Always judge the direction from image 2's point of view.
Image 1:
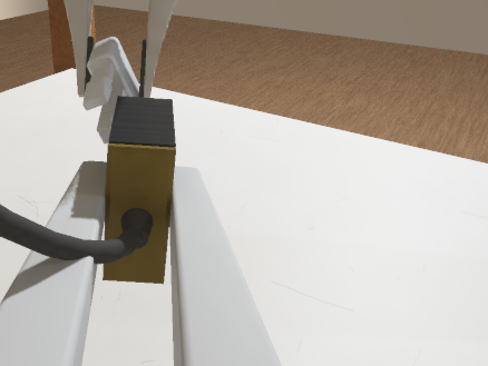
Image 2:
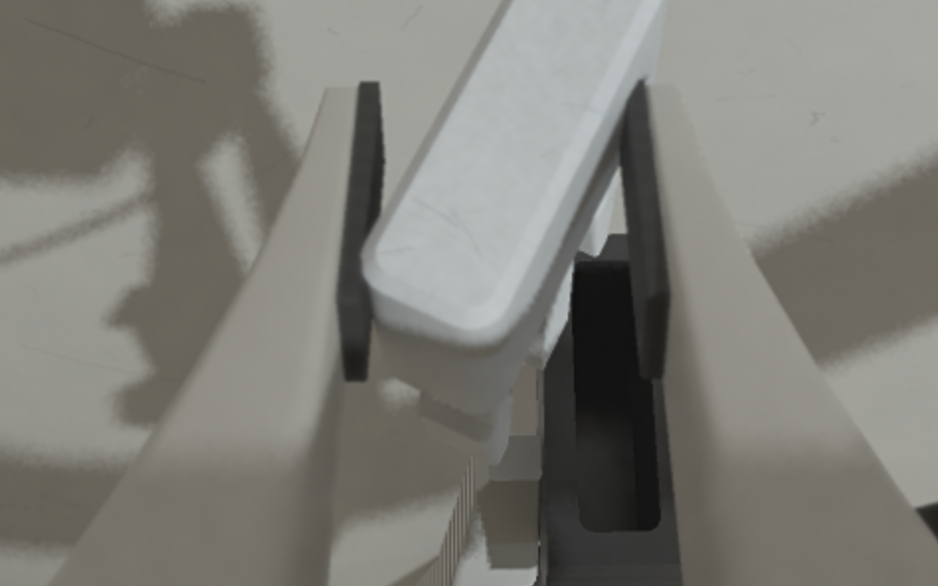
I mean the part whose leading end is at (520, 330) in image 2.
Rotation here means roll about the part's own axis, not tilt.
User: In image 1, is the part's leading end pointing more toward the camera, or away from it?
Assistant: toward
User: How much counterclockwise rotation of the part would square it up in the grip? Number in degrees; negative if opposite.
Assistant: 26
